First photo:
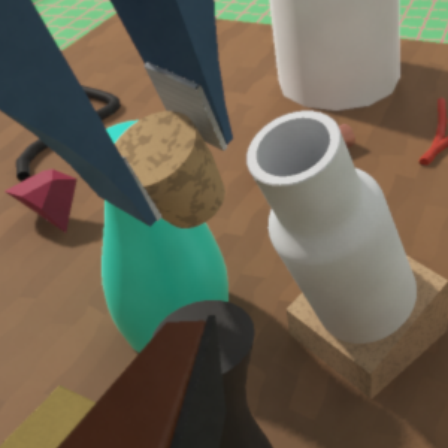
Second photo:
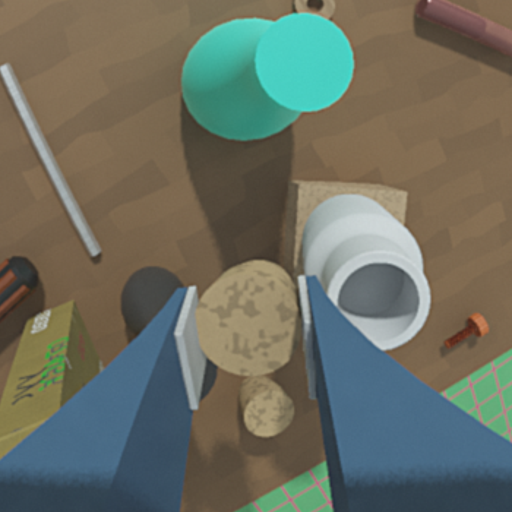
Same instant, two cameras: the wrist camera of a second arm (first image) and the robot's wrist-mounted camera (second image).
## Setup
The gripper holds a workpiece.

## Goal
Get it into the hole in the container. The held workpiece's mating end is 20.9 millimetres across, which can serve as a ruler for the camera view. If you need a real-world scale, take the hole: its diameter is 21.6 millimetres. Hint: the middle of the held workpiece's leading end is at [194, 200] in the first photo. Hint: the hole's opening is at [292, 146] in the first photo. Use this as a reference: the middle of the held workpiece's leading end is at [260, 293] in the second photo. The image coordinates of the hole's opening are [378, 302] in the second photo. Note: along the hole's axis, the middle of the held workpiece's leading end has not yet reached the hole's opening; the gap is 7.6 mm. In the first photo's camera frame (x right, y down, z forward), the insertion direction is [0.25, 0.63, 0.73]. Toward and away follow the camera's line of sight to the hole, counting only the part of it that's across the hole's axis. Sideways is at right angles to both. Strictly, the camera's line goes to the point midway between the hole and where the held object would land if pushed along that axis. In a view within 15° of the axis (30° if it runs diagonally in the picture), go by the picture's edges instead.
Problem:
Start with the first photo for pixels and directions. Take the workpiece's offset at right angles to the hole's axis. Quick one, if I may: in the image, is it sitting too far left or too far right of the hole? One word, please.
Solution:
left
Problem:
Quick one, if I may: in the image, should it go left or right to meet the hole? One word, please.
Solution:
right
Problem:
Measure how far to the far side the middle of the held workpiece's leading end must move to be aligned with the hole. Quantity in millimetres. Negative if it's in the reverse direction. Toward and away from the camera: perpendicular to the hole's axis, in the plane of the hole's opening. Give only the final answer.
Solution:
7.4
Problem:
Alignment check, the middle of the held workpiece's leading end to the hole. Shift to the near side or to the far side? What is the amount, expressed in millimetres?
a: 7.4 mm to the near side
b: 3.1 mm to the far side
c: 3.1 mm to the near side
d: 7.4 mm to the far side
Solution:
d
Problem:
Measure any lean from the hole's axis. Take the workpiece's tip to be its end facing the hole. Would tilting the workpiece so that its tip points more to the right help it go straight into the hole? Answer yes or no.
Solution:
no
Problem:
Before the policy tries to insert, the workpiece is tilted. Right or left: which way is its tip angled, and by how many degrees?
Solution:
Right, 3 degrees
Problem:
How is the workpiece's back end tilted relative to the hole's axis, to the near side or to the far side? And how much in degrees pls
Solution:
near side, 2 deg
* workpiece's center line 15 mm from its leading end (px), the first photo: [166, 166]
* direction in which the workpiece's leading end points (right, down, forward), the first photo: [0.27, 0.59, 0.76]
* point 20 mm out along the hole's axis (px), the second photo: [391, 329]
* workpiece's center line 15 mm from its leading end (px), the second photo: [251, 314]
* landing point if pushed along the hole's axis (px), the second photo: [261, 285]
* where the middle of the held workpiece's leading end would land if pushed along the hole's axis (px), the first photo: [207, 217]
